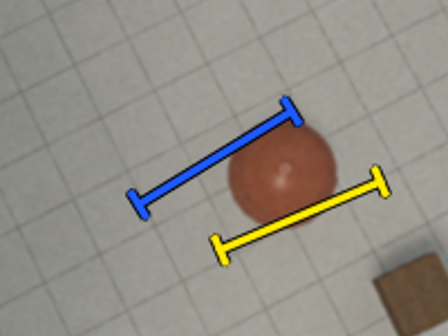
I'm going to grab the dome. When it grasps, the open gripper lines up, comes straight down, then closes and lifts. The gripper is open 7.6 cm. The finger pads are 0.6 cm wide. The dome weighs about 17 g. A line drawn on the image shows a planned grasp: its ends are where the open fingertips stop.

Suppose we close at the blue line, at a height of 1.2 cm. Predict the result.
A finger catches its edge, and pushes it aside.
